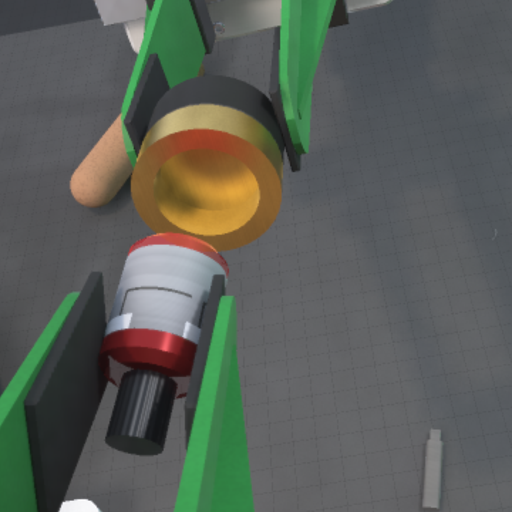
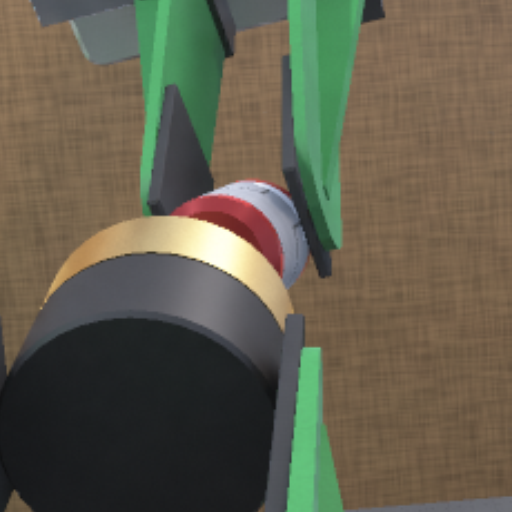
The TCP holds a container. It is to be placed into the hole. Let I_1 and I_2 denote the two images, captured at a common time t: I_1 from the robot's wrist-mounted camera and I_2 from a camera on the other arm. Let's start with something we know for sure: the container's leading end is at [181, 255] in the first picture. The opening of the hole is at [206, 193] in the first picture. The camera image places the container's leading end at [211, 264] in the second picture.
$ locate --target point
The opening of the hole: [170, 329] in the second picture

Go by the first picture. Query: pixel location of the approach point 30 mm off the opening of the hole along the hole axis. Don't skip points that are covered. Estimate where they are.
[189, 281]

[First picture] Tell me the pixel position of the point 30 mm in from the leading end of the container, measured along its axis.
[146, 393]

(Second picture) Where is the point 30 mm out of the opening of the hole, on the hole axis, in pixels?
[197, 234]

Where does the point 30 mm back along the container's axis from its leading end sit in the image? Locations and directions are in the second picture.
[261, 234]

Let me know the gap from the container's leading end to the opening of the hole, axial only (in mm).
20 mm

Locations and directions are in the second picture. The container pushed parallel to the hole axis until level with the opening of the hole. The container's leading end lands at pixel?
[195, 332]

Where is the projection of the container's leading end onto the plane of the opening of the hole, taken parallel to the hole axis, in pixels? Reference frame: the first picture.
[193, 198]

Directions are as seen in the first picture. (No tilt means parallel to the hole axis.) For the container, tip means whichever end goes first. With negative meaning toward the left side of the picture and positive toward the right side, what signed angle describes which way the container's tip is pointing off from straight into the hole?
+2°

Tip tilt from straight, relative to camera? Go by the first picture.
19° toward the camera.

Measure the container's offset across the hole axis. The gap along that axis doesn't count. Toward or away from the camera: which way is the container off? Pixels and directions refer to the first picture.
Away from the camera

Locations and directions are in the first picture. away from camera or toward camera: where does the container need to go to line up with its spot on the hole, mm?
toward camera, 2 mm
